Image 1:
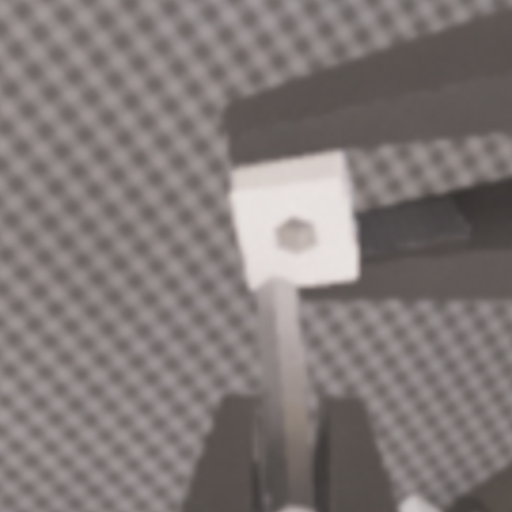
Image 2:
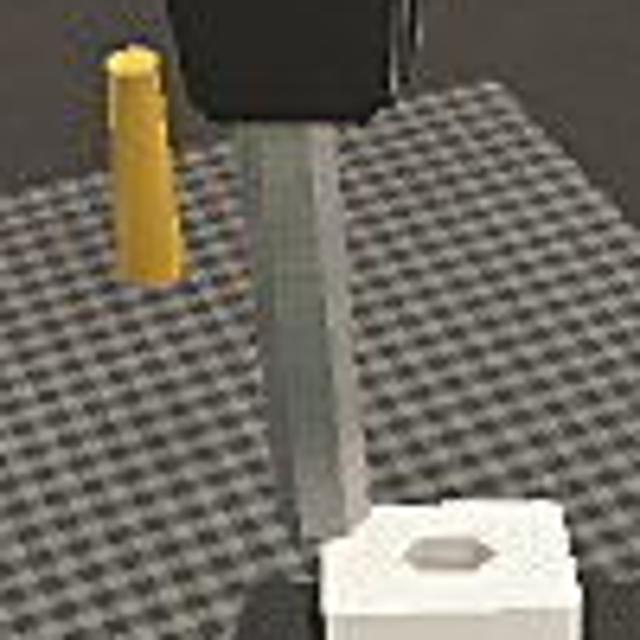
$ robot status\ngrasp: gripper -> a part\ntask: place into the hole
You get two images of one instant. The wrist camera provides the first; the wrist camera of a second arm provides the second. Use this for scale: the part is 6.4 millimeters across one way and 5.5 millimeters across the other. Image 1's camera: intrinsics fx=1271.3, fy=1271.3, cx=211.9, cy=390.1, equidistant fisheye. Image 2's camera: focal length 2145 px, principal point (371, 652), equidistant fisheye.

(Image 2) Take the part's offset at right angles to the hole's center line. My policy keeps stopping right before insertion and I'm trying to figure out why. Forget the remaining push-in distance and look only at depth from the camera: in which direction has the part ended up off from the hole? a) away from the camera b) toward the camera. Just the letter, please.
a
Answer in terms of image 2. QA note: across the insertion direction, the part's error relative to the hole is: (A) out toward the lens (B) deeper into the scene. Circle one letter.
B
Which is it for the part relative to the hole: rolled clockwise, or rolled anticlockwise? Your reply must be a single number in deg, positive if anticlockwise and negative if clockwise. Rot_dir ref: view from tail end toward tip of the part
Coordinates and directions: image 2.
0.5
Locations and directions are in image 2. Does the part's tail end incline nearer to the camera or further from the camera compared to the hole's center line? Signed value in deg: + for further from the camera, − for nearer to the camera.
-3.1
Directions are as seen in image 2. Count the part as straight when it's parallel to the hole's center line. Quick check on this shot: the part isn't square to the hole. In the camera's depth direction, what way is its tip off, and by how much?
Away from the camera, 3.1°
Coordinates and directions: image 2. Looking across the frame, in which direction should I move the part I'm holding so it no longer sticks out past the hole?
To the right.
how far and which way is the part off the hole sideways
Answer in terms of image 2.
8.3 mm left
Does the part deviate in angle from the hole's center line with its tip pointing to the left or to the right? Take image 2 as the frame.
right
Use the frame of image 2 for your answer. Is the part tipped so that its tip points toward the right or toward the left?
Its tip points toward the right.
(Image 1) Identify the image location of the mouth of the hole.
(295, 237)
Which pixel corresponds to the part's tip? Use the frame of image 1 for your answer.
(276, 290)
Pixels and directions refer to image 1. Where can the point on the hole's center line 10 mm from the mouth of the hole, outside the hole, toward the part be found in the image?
(295, 276)
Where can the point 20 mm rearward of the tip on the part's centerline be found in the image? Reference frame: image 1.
(283, 379)
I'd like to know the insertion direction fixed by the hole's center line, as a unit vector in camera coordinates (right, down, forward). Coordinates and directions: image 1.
[0.06, -0.62, 0.79]
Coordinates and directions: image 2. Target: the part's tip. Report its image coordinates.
(325, 523)
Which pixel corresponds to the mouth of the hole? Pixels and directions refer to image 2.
(447, 551)
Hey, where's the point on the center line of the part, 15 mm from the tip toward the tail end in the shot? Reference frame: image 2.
(304, 325)
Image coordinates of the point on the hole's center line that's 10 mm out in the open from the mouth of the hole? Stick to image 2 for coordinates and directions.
(444, 415)
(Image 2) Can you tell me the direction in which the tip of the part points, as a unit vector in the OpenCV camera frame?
[0.08, 0.84, 0.54]
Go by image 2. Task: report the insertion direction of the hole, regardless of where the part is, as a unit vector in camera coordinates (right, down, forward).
[0.03, 0.87, 0.49]
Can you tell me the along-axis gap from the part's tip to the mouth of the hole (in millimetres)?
0.5
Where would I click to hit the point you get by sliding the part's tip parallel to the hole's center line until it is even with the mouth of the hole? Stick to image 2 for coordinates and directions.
(325, 529)
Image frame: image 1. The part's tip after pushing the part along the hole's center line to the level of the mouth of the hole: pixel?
(276, 289)
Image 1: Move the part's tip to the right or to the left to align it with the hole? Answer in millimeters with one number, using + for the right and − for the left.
2.6
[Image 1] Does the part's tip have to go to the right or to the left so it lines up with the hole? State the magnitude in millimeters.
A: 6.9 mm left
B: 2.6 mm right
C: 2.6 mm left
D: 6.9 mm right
B
